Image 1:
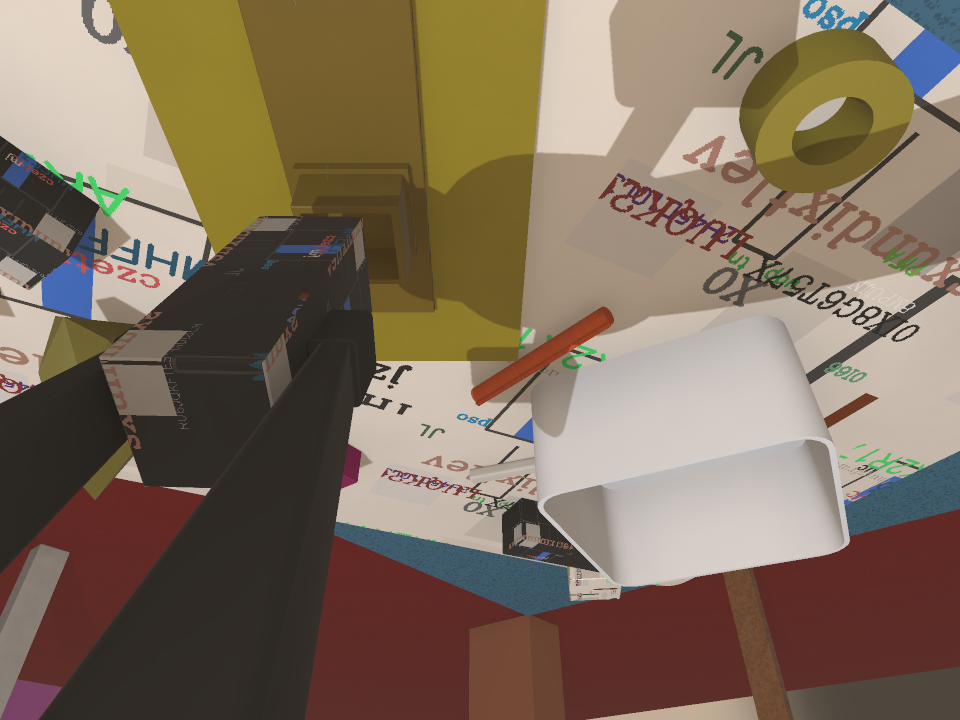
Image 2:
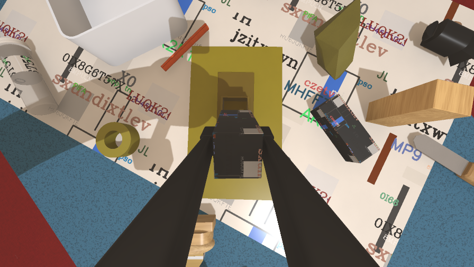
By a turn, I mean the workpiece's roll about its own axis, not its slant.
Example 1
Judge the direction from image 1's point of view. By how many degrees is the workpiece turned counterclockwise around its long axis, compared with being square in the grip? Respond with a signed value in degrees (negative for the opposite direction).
-0.2
